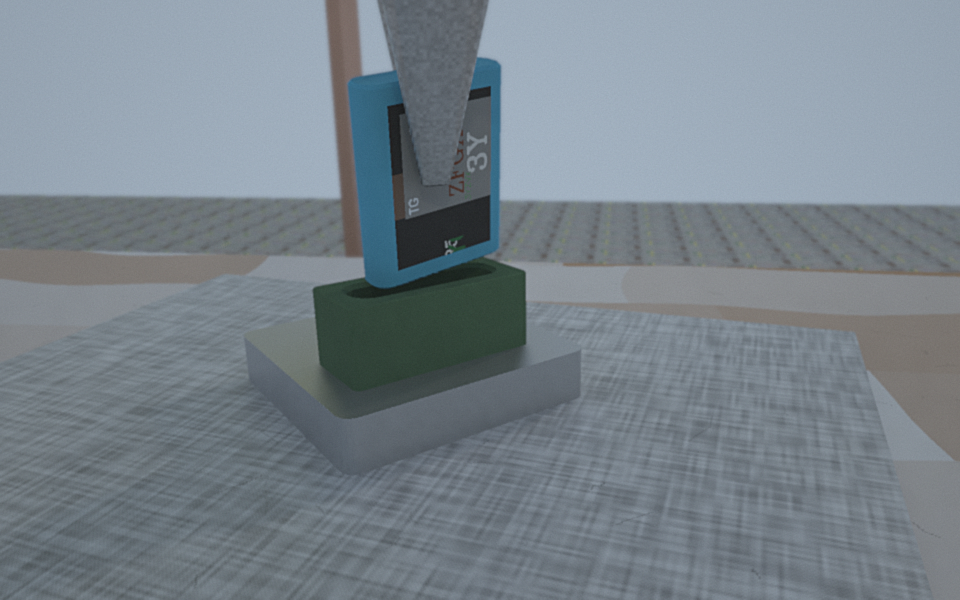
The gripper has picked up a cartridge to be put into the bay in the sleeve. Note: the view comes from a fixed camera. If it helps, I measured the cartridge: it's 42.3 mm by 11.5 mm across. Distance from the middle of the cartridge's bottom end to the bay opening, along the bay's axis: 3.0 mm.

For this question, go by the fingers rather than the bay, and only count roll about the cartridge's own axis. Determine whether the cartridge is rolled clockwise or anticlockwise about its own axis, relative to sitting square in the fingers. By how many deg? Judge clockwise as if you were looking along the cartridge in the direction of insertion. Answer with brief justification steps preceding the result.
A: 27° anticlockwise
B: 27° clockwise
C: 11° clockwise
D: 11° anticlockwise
Across its lower end, its midline runs from (372,284) to (491,244)
Square in the fingers, that would run from (362,269) to (505,257)
So it's rolled about 27° anticlockwise
Answer: A
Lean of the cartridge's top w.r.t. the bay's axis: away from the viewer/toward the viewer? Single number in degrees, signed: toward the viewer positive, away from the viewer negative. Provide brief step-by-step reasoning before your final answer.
Lower end at (434,263)
20 mm back along its center line: (432,197)
If it were straight, that would be at (431,193)
The difference has a component of 2.7 px toward the viewer
At about 0.62 px/mm, that's 2.7 / 0.62 = 4.4 mm
Its top leans asin(4.4 / 20) = 13° that way, so its lower end points away from the viewer
Answer: 13
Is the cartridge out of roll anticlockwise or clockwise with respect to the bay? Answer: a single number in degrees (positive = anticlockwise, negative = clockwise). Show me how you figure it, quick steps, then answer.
Across its lower end, its midline runs from (372,284) to (491,244)
Matched to the bay, that would run from (370,283) to (493,245)
So it's rolled about 2° anticlockwise
Answer: 2
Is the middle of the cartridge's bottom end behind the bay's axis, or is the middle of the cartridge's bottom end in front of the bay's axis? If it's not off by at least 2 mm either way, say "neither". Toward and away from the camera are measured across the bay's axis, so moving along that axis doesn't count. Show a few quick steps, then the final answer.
Lower end at (434,263), bay at (422,278)
Gap along the axis ≈ 3.0 mm
Pushed straight in, it lands at (435,273)
Its miss has a component of 4.7 px away from the viewer
Scale that way ≈ 0.97 px/mm
Offset = 4.7 / 0.97 = 4.8 mm
Answer: Behind
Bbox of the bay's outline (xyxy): [347, 263, 492, 296]
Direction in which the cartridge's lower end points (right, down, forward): [0.00, 0.87, 0.50]
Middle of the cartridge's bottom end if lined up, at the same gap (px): (421,268)
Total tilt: 13°
